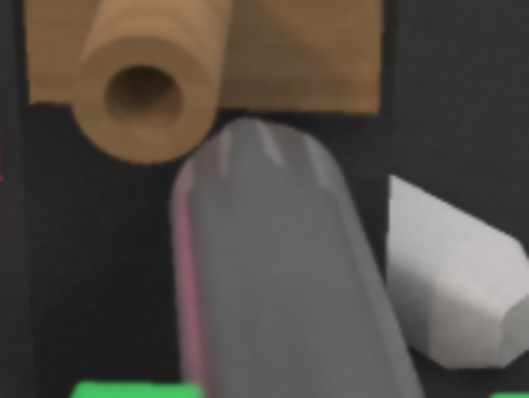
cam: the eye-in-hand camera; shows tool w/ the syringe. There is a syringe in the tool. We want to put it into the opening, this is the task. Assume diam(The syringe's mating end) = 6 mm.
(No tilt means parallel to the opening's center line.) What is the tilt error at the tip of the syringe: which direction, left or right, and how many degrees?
Left, 6°
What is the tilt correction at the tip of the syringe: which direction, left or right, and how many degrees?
Right, 6°
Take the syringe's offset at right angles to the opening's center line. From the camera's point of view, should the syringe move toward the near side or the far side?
Toward the near side.
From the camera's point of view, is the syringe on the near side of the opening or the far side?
The far side.
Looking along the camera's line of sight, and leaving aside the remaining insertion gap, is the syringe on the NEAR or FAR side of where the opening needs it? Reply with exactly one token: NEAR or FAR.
FAR
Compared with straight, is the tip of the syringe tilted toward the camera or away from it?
The tip is tilted 11° away from the camera.
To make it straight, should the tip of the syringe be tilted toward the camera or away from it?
The tip should be tilted 11° toward the camera.
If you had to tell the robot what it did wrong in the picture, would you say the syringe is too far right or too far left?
I'd say it's too far right.
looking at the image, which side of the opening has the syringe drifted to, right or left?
right
